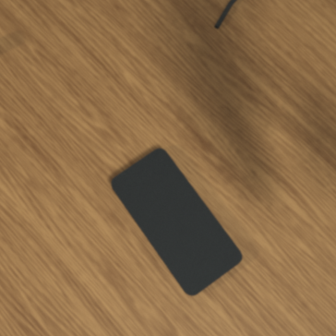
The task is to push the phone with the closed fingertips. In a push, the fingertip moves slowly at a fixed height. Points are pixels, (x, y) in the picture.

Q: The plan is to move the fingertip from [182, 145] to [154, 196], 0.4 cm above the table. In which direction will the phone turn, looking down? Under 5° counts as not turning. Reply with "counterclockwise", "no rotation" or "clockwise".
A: counterclockwise
